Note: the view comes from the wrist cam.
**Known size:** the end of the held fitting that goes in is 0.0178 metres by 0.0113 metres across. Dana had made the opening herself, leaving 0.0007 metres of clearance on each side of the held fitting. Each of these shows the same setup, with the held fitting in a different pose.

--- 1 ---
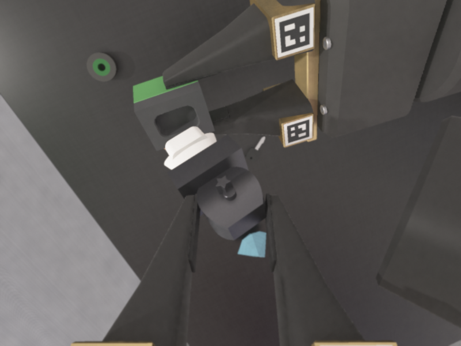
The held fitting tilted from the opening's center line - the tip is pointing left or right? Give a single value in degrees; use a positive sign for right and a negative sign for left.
-16

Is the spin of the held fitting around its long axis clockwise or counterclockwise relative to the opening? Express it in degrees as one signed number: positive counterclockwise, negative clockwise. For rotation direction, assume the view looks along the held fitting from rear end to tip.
3

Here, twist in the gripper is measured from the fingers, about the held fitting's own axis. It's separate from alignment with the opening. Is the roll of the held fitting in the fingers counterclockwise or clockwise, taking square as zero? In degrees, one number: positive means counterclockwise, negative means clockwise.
16
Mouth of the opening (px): (177, 122)

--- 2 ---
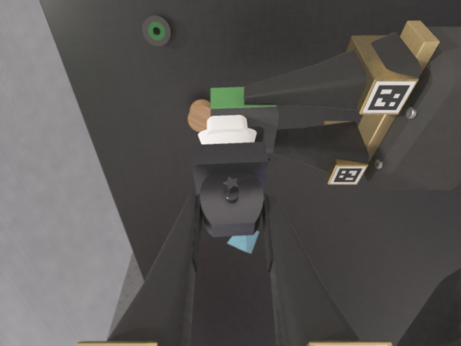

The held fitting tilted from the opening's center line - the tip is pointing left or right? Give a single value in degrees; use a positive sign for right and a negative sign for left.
0

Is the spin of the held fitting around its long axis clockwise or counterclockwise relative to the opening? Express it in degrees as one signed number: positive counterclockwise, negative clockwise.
0

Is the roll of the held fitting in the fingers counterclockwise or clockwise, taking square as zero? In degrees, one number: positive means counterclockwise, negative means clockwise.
0
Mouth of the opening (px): (244, 137)

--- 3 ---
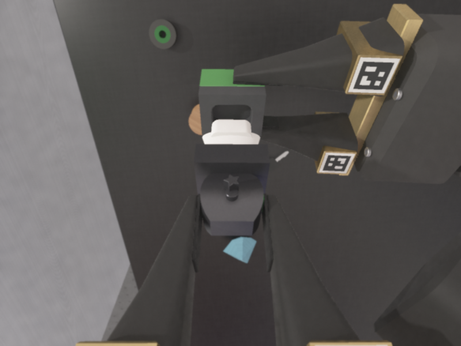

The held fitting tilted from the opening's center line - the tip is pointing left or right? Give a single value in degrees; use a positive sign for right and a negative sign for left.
0

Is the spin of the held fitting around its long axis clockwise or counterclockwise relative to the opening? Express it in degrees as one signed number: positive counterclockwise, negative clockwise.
0

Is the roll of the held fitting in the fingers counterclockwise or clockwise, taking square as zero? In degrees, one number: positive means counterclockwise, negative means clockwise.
-1
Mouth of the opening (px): (231, 116)

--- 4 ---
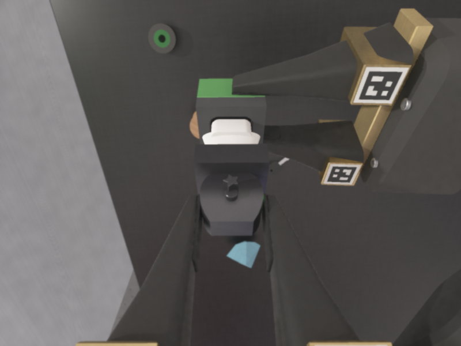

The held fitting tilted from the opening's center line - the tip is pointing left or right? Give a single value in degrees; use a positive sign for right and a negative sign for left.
0

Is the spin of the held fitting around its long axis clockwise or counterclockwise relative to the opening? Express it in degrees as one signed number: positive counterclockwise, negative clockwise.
0

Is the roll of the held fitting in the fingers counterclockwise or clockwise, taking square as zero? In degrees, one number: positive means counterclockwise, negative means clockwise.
0
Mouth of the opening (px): (231, 128)

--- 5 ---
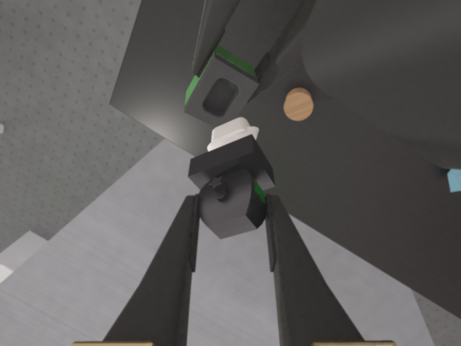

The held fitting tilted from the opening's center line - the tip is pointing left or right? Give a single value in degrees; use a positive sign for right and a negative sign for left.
5

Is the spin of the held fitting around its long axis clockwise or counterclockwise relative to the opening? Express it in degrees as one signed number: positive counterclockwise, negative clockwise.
-30

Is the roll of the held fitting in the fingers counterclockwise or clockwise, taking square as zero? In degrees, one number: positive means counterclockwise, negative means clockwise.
28
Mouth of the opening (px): (220, 98)

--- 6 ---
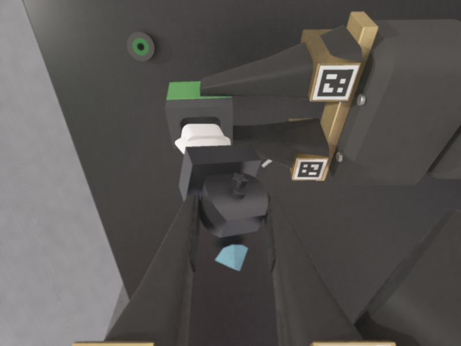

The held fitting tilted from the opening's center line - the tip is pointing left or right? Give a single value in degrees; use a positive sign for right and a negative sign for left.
-17

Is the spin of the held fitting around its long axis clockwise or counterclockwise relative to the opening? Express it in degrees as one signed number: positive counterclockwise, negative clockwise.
-15

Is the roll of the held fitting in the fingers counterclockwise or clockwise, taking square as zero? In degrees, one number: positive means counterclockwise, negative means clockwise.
-15
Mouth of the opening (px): (201, 128)

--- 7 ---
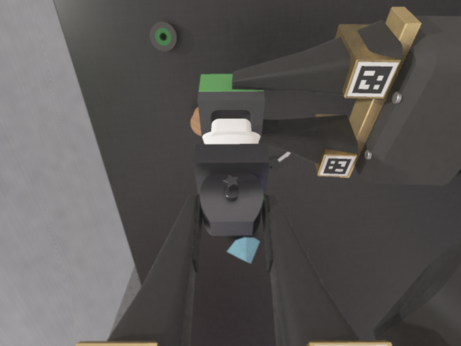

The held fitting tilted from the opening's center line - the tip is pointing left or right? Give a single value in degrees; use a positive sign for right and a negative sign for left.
0

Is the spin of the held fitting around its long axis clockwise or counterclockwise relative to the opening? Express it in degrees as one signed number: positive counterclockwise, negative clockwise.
0

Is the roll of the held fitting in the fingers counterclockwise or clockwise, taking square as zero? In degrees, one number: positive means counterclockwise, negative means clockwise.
0
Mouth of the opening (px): (231, 121)
